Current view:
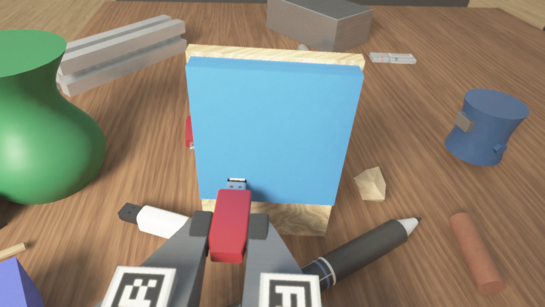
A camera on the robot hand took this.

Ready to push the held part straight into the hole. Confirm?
Yes. It's lined up and straight, so push it straight in.

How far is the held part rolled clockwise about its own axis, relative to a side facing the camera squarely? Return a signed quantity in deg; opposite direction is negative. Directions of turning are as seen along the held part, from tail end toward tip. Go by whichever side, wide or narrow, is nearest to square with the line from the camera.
-7
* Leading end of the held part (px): (236, 183)
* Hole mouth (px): (237, 180)
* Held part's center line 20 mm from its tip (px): (231, 219)
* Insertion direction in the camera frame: [0.02, -0.63, 0.78]
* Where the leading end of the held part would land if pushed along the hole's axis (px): (237, 180)
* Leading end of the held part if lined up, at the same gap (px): (236, 183)
